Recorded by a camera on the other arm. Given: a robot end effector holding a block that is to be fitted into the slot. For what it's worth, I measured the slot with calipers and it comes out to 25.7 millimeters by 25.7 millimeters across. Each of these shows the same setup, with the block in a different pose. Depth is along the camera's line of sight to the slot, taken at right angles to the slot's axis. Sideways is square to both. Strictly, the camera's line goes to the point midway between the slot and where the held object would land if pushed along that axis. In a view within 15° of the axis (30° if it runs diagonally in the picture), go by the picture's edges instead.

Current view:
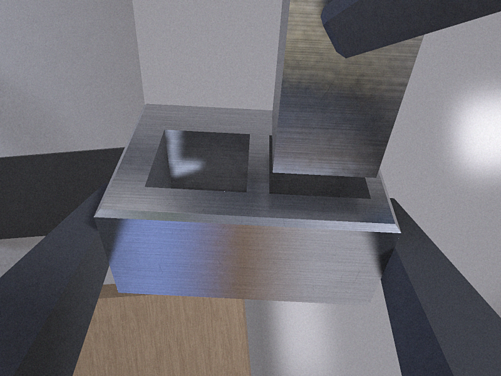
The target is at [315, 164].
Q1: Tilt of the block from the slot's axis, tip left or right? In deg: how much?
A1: 0°
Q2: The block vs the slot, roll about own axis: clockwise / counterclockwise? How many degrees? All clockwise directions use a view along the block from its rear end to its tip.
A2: 0°
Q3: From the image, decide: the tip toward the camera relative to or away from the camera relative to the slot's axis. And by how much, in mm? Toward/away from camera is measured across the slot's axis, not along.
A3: 0 mm
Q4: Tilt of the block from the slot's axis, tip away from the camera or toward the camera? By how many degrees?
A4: 0°
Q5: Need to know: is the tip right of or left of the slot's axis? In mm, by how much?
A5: 0 mm
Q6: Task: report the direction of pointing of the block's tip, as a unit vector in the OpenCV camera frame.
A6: [-0.04, 0.74, 0.67]

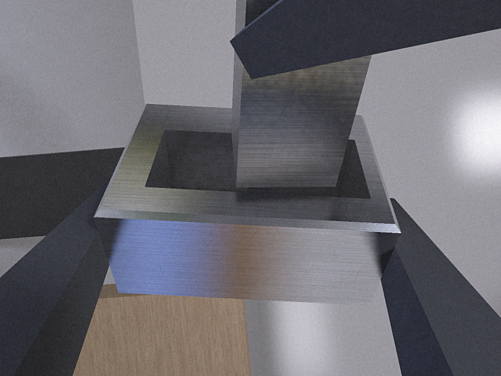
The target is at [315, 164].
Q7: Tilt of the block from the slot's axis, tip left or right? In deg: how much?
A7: left, 1°
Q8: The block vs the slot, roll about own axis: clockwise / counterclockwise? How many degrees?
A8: counterclockwise, 7°
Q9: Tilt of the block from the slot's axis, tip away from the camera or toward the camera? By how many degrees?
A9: toward, 1°
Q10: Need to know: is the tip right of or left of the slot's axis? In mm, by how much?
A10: left, 10 mm
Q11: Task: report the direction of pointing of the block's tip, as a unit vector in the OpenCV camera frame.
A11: [-0.06, 0.75, 0.66]

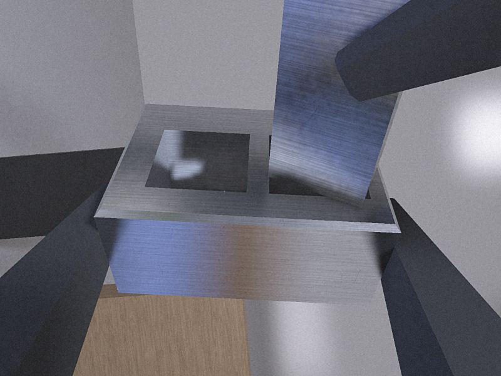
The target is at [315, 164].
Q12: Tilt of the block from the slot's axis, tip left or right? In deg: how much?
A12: 0°
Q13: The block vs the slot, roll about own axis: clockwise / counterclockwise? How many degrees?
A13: clockwise, 24°
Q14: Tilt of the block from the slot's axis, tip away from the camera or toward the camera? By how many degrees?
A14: 0°
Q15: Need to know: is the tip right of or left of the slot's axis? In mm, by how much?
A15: right, 3 mm
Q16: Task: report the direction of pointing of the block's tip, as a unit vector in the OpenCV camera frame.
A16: [-0.04, 0.74, 0.67]

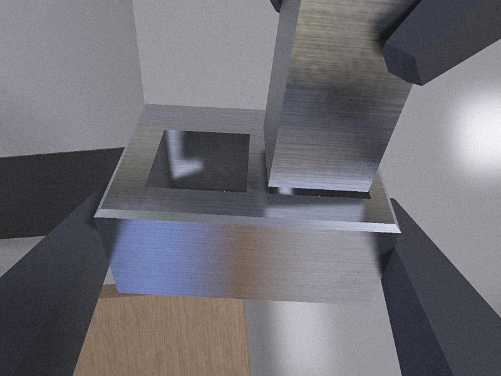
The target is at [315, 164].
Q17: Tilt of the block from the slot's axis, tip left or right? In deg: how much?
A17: left, 3°
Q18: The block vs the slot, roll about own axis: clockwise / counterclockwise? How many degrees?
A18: counterclockwise, 3°
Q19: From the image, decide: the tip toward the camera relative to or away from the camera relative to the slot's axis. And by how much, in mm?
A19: toward, 1 mm
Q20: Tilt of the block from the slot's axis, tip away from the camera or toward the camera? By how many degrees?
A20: 0°
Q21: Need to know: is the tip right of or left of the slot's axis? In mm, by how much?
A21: left, 1 mm
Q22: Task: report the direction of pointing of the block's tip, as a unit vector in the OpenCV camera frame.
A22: [-0.10, 0.73, 0.68]

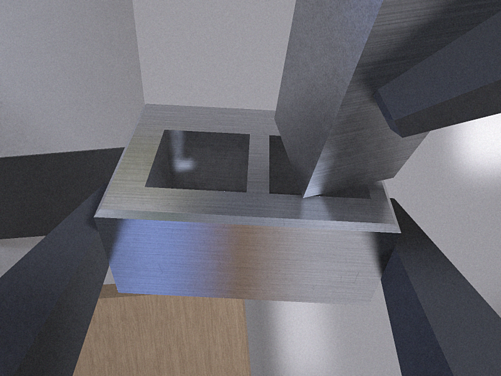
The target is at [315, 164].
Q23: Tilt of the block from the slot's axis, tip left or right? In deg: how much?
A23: left, 6°
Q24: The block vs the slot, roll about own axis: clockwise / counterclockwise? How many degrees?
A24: counterclockwise, 18°
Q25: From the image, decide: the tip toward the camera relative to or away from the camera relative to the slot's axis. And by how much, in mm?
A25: away, 2 mm
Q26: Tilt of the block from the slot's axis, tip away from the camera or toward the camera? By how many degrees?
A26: away, 19°
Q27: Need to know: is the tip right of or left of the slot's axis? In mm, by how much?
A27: right, 3 mm
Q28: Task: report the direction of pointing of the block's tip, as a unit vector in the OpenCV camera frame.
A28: [-0.06, 0.46, 0.89]

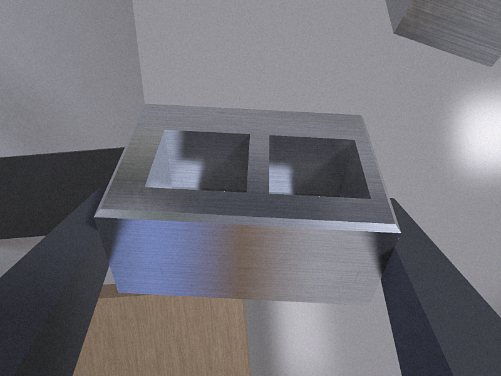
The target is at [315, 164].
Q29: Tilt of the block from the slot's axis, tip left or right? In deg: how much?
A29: left, 15°
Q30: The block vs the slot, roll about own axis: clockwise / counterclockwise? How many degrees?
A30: clockwise, 4°
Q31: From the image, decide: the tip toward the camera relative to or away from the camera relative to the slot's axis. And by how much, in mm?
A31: away, 24 mm
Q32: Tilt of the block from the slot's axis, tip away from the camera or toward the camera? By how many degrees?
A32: away, 2°
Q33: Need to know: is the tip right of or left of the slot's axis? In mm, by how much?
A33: right, 20 mm
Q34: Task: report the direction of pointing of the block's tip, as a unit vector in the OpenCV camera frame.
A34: [-0.26, 0.62, 0.73]

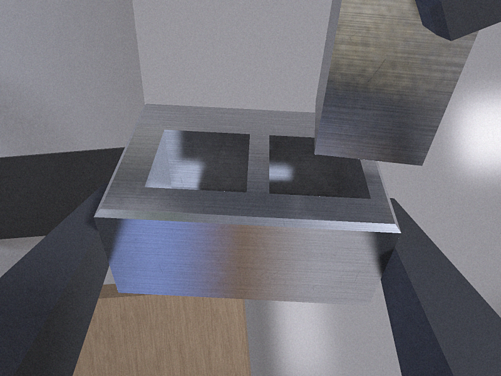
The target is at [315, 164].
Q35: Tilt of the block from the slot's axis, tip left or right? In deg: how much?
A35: 0°
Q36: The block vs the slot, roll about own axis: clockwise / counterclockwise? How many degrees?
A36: clockwise, 6°
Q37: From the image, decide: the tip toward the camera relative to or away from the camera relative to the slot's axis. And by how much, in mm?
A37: away, 3 mm
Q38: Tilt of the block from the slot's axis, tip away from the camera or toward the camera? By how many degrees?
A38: 0°
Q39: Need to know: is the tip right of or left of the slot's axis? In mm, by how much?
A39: right, 10 mm
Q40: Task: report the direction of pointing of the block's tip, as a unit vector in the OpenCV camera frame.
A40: [-0.04, 0.74, 0.67]

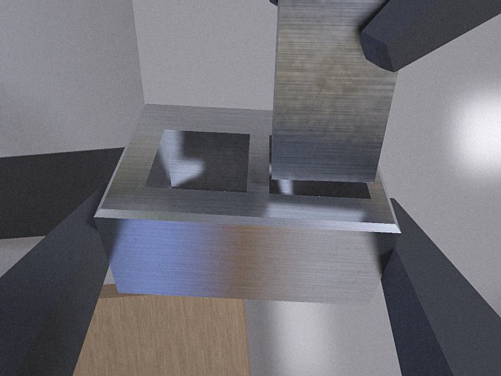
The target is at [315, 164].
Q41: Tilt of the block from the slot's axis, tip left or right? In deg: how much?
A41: right, 4°
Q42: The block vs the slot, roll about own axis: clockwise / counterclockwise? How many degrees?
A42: clockwise, 1°
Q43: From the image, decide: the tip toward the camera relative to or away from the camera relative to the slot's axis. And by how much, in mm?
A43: 0 mm
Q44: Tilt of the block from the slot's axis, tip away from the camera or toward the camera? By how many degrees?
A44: toward, 9°
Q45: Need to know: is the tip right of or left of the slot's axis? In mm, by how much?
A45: 0 mm
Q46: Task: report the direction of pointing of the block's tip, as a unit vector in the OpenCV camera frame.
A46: [-0.01, 0.84, 0.55]
